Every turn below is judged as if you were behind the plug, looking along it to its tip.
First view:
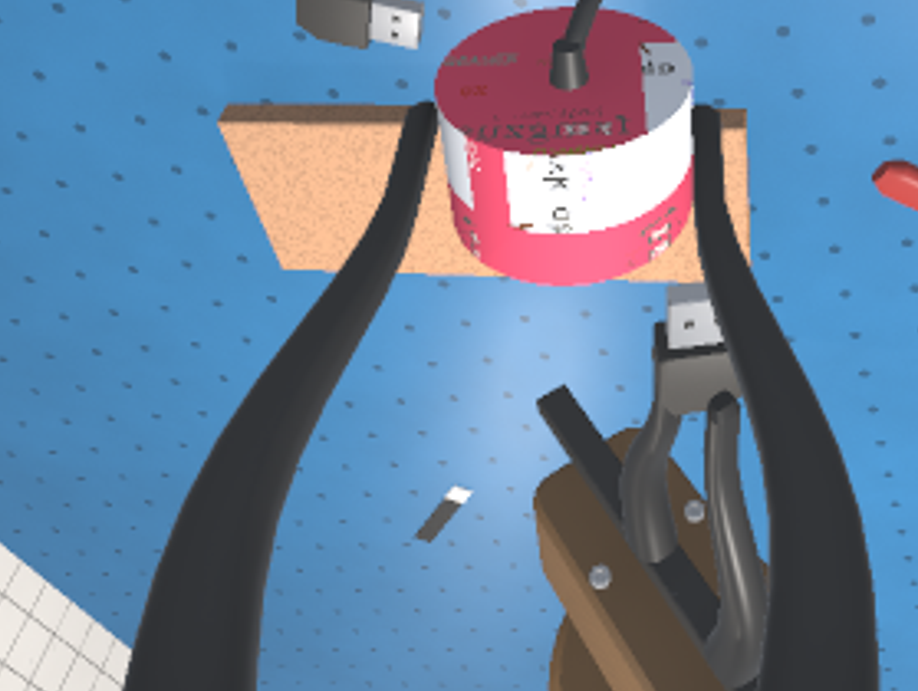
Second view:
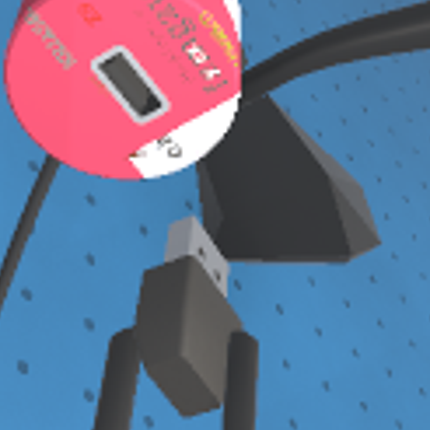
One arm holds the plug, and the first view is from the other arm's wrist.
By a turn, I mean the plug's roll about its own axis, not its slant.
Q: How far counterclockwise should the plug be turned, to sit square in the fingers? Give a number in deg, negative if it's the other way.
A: -26.3
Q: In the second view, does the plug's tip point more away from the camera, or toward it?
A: away
